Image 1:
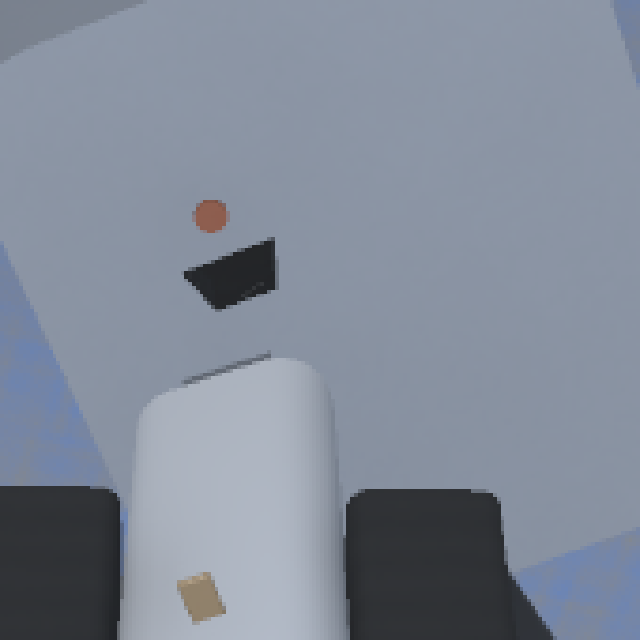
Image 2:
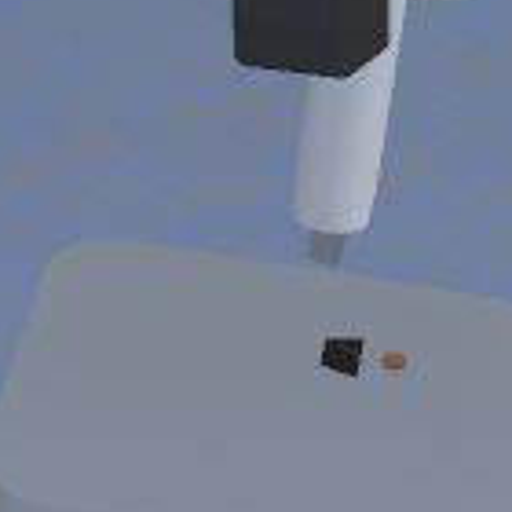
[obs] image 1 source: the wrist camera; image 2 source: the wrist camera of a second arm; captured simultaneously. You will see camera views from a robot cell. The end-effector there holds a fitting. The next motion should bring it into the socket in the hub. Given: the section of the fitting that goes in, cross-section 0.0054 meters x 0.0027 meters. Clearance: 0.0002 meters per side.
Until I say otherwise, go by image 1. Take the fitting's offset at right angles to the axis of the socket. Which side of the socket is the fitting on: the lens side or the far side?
the far side
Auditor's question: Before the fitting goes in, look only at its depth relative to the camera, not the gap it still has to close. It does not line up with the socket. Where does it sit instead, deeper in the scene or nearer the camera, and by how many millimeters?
Deeper in the scene, 3 mm
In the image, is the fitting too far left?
Yes
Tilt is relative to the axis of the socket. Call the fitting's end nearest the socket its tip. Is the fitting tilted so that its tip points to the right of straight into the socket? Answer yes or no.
yes
